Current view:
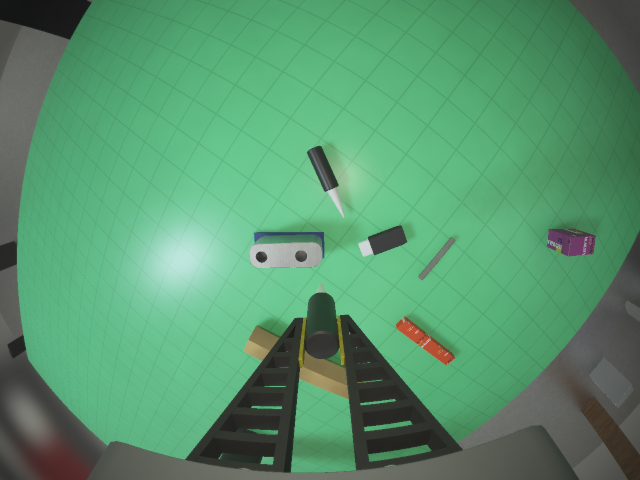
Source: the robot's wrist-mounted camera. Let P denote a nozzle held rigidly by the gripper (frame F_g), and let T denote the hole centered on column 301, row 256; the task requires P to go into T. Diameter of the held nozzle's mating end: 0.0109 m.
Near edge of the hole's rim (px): [301, 250]
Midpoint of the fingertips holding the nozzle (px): [321, 320]
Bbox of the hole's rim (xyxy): [295, 250, 307, 261]
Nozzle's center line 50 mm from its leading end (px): [321, 318]
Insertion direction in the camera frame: [-0.01, -0.24, 0.97]
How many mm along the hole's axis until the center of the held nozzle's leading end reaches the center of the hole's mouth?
Can't tell exactly from this far: about 50 to 77 mm. A closer look would settle it.
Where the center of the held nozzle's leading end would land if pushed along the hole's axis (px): [320, 257]
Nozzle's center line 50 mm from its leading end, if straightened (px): [321, 318]
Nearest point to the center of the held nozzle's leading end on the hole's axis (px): [294, 282]
